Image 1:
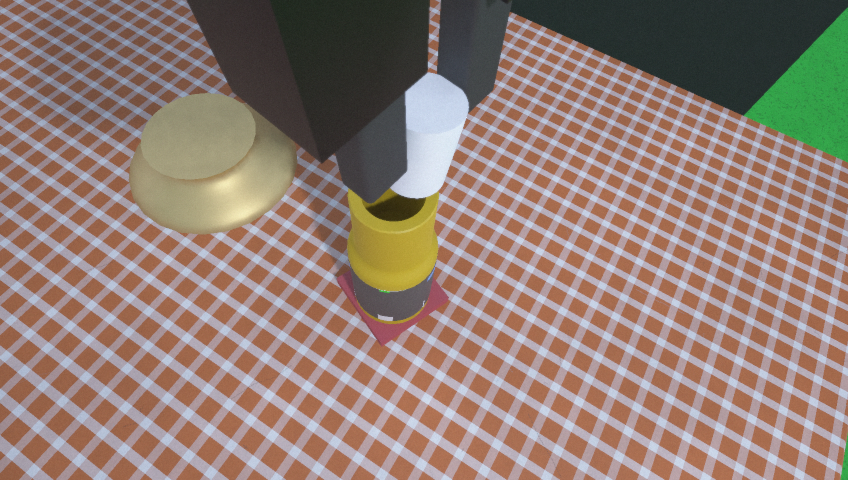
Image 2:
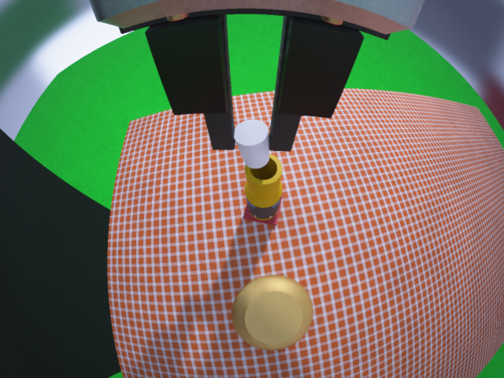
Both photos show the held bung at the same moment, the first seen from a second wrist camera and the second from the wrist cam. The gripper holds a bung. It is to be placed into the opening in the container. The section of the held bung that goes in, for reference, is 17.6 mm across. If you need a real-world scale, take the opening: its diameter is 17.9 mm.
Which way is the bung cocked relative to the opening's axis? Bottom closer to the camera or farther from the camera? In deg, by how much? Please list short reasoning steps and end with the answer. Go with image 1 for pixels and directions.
If it were straight, the bung would be seen about 36° from end-on
It's seen about 39° from end-on
Its rear end leans 39 - 36 = 3° farther from the camera, so its bottom points closer to the camera
=> Closer, 3°
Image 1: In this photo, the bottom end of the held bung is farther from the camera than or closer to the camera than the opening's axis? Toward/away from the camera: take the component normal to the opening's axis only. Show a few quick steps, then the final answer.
Image 1: bottom at (413, 172), opening at (393, 192)
Image 2: bottom at (256, 157), opening at (263, 167)
Let g be the gap along the axis, d the offset away from image 1's camera, and s the offset to the right in image 1
s ≈ 5.1 mm
In image 1 it looks 5.3 mm out along the axis: 0.55 g + 0.84 d - 0.03 s = 5.3
In image 2 it looks 6.5 mm out along the axis: 0.52 g - 0.56 d + 0.65 s = 6.5
Solving: g = 7.7 mm, d = 1.5 mm
=> Farther
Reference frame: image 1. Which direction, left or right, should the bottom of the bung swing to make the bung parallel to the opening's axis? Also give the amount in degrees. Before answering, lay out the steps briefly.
Bottom at (413, 172)
20 mm back along its center line: (423, 115)
If it were straight, that would be at (417, 119)
The difference has a component of 5.6 px right
At about 4.52 px/mm, that's 5.6 / 4.52 = 1.2 mm
Its rear end leans asin(1.2 / 20) = 3° that way, so its bottom points left
=> Right, 3°
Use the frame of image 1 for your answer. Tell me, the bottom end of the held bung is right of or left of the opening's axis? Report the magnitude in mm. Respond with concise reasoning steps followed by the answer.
Bottom at (413, 172), opening at (393, 192)
Gap along the axis ≈ 7.7 mm
Pushed straight in, it lands at (412, 189)
Its miss has a component of 18.8 px right
Scale that way ≈ 3.69 px/mm
Offset = 18.8 / 3.69 = 5.1 mm
=> Right, 5.1 mm
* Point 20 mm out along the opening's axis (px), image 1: (394, 145)
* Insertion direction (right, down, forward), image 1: [-0.06, 0.46, 0.89]
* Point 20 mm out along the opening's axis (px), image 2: (263, 149)
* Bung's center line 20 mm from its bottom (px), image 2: (251, 136)
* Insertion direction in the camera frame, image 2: [0.05, 0.42, 0.90]
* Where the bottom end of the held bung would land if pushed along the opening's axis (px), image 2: (256, 164)
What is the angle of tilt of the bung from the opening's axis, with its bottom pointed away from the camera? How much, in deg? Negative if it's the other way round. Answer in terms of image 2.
-1
